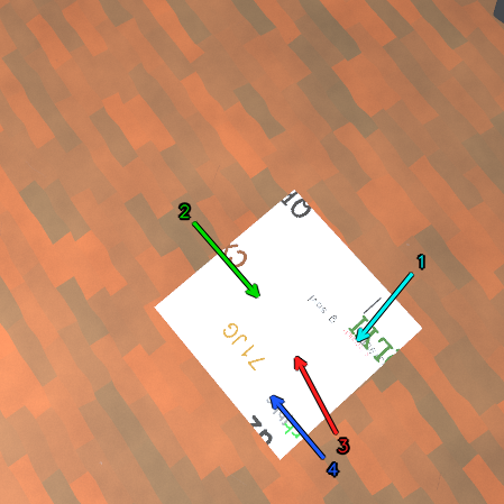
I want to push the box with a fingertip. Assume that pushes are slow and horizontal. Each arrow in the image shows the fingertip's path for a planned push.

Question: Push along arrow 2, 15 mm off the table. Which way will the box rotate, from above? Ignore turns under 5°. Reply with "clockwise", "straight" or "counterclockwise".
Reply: straight
